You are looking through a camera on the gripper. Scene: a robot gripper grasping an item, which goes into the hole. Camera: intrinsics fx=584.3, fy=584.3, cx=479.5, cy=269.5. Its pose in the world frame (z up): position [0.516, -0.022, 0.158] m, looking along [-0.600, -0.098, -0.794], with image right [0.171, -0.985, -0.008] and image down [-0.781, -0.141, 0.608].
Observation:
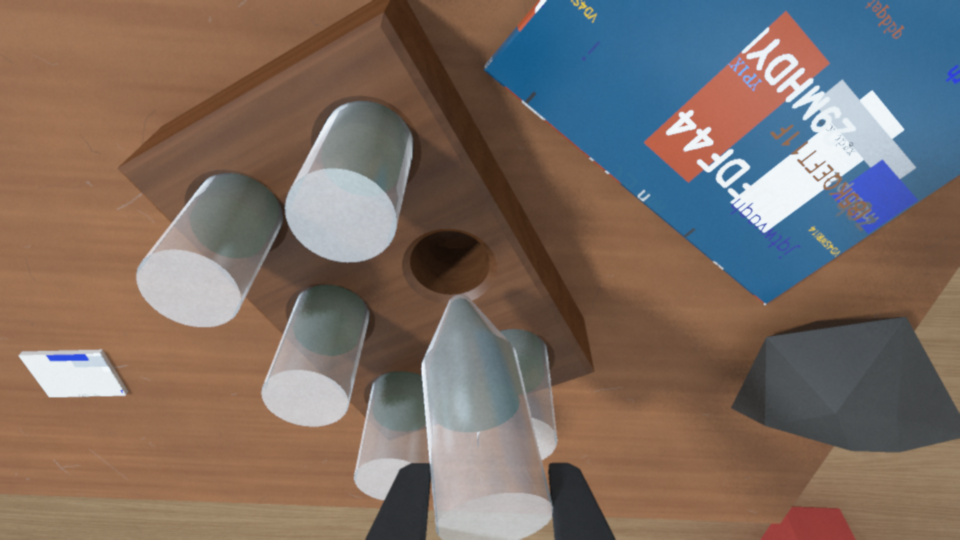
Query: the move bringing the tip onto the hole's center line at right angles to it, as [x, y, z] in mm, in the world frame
[-2.6, 3.1, 0.0]
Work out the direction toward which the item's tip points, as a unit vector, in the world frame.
[0.08, 0.16, -0.98]
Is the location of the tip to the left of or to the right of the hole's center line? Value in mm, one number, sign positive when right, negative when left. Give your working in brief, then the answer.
Tip at (459, 302), hole at (449, 268)
Gap along the axis ≈ 16.9 mm
Pushed straight in, it lands at (461, 262)
Its miss has a component of 11.9 px right
Scale that way ≈ 3.58 px/mm
Offset = 11.9 / 3.58 = 3.3 mm
Answer: 3.3
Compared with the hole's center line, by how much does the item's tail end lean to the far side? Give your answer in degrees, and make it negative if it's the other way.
5
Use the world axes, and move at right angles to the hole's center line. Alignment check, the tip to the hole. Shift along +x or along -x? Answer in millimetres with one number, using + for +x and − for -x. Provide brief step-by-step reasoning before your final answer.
Move right ≈ -3.3 mm, along [0.09, -1.00, 0.00]
Move to the far side ≈ 2.3 mm, along [-1.00, -0.09, 0.00]
x: -3.3 × 0.09 + 2.3 × -1.0 = -2.6 mm
Answer: -2.6
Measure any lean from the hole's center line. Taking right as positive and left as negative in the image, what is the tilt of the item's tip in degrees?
-9°
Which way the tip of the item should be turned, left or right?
It should be turned to the right.
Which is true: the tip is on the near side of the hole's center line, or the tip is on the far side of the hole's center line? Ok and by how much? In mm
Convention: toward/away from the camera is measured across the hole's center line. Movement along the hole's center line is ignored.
2.3 mm to the near side
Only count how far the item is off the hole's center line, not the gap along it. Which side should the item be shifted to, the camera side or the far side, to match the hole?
The far side, 2.3 mm.
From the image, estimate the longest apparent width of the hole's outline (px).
81
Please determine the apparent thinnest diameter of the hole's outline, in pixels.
64
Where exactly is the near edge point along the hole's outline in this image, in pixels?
(451, 235)
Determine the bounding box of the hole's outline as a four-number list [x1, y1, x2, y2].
[409, 235, 489, 299]
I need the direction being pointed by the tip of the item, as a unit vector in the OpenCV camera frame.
[-0.14, -0.68, 0.72]
